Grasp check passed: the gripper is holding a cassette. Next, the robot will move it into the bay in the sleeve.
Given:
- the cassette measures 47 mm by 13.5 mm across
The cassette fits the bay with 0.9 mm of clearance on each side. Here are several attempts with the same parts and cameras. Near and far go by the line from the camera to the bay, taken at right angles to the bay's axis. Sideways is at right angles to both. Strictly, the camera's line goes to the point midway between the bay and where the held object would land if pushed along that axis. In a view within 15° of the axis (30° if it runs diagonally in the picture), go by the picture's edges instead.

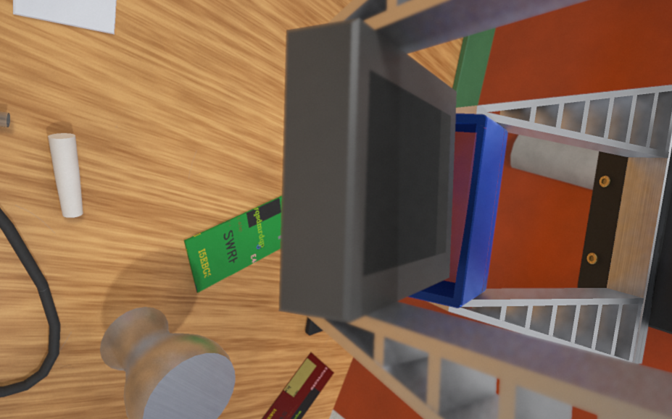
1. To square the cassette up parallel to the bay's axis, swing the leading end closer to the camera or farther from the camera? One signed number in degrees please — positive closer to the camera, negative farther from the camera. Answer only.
1
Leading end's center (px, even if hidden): (428, 184)
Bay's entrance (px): (438, 208)

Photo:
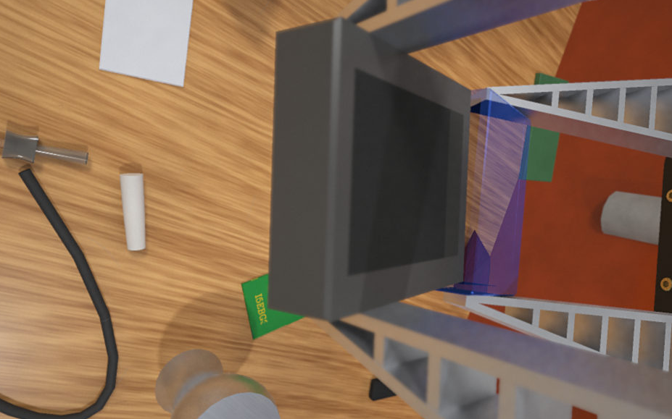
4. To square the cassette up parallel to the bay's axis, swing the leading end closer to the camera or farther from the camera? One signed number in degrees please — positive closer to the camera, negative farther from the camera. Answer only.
8
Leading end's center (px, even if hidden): (442, 186)
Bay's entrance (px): (446, 189)

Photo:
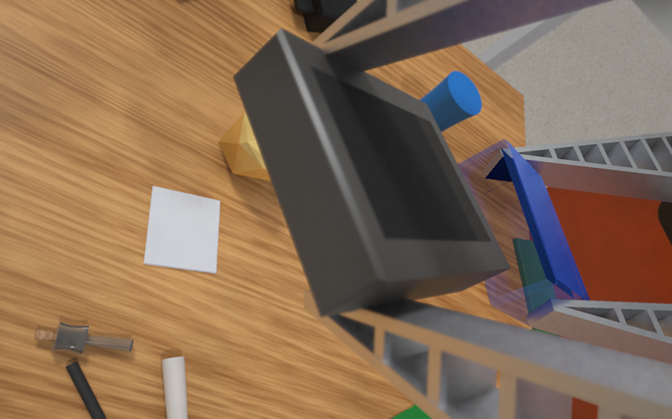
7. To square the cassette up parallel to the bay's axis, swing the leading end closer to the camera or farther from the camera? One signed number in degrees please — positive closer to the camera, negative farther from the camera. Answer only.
18
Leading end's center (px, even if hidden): (444, 194)
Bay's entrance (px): (498, 217)

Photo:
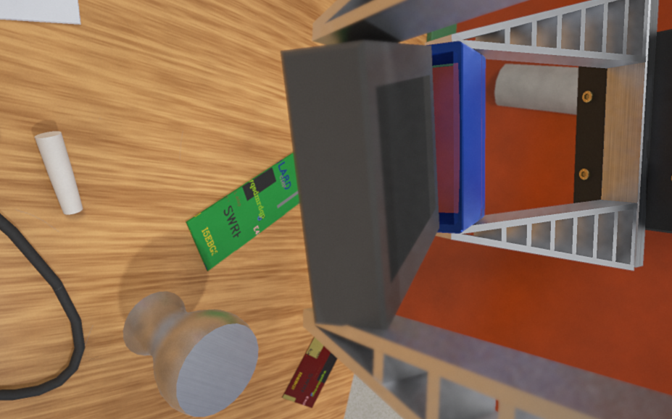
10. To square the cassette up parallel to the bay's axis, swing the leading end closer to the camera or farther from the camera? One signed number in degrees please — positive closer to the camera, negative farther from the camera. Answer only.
7
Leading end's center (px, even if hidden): (410, 142)
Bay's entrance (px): (427, 141)

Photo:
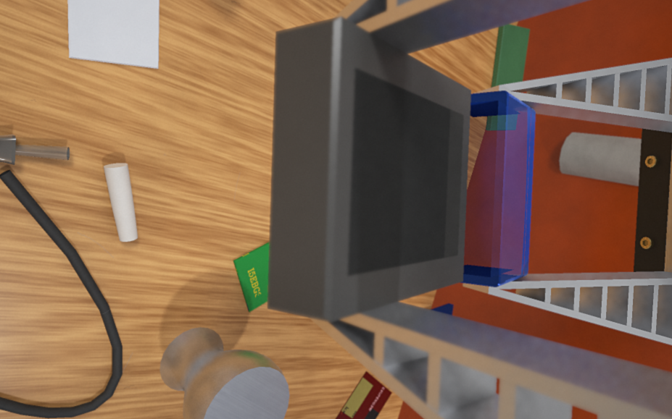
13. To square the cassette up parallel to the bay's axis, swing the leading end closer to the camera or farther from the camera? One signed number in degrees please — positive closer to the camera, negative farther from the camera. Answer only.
0
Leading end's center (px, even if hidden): (442, 186)
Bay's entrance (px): (467, 188)
